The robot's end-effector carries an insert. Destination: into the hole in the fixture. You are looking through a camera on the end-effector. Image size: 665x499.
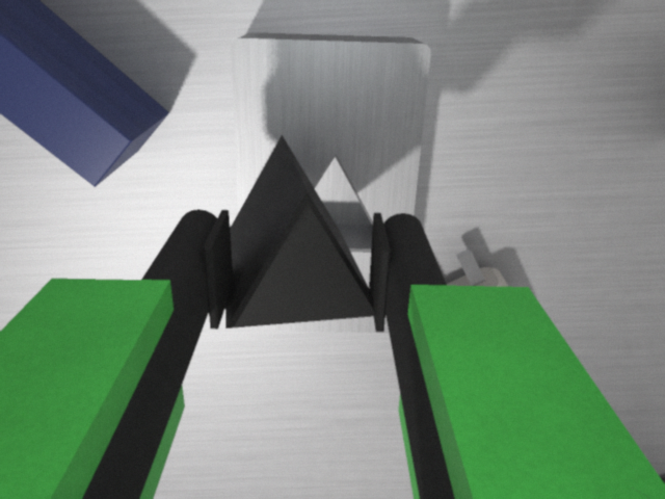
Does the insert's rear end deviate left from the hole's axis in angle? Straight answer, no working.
no

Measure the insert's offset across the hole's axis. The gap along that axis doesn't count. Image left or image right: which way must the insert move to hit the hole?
Image right

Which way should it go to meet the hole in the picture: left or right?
Right

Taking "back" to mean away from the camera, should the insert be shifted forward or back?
back

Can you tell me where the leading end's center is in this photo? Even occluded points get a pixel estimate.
(282, 202)

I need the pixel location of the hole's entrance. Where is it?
(332, 220)

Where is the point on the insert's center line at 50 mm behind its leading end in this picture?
(303, 272)

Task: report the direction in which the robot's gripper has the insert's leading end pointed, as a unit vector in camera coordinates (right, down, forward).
[-0.18, -0.43, 0.89]

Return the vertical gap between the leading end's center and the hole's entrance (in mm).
20.1 mm

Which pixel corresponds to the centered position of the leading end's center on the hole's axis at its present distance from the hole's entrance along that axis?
(333, 242)

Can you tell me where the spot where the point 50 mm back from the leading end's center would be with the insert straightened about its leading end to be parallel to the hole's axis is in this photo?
(267, 273)

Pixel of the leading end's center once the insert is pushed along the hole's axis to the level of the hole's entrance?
(286, 183)
